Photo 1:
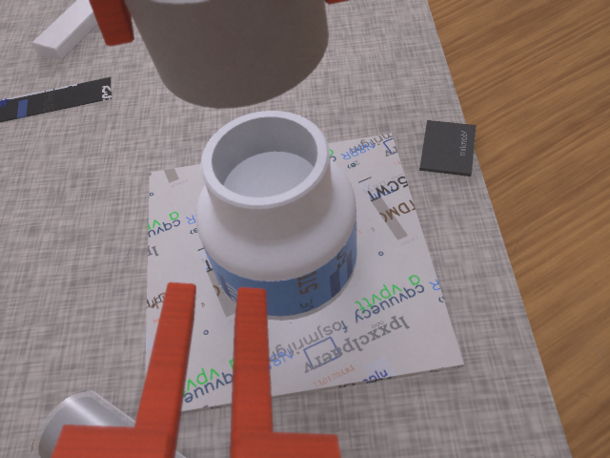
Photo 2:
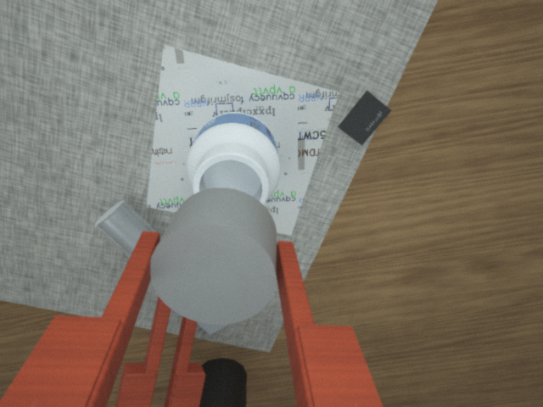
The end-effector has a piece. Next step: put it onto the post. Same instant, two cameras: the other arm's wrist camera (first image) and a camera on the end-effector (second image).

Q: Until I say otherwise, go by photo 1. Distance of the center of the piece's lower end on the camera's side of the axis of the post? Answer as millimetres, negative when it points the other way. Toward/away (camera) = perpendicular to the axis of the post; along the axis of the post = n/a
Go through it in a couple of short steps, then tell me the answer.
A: Photo 1: leading end at [242, 45], post at [264, 155]
Photo 2: leading end at [224, 234], post at [230, 189]
Let g be the gap along the axis, d the offset away from photo 1's camera, and s the offset to the right in photo 1
s ≈ 0.2 mm
In photo 1 it looks 30.3 mm out along the axis: 0.68 g + 0.73 d = 30.3
In photo 2 it looks 20.8 mm out along the axis: 0.42 g - 0.91 d + 0.01 s = 20.8
Solving: g = 46.2 mm, d = -1.5 mm
Answer: 1.5
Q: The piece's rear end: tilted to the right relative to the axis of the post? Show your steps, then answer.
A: Leading end at [242, 45]
10 mm back along its center line: [233, 14]
If it were straight, that would be at [235, 13]
The difference has a component of 2.5 px to the left
At about 3.86 px/mm, that's 2.5 / 3.86 = 0.6 mm
Its rear end leans asin(0.6 / 10) = 3° that way, so its leading end points to the right
Answer: No
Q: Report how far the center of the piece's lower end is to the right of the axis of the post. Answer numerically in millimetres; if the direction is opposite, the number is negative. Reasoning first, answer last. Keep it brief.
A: Leading end at [242, 45], post at [264, 155]
Gap along the axis ≈ 46.2 mm
Pushed straight on, it lands at [265, 157]
Its miss has a component of 0.6 px to the right
Scale that way ≈ 2.94 px/mm
Offset = 0.6 / 2.94 = 0.2 mm
Answer: 0.2
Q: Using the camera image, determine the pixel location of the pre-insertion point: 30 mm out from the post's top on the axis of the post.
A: [250, 87]
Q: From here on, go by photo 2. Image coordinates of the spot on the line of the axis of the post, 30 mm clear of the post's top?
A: [227, 214]
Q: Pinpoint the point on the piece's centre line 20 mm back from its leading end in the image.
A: [217, 261]
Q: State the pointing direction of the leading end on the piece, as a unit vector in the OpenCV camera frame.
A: [0.02, -0.46, 0.89]
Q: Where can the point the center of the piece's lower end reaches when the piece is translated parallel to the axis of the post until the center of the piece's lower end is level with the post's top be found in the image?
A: [230, 192]
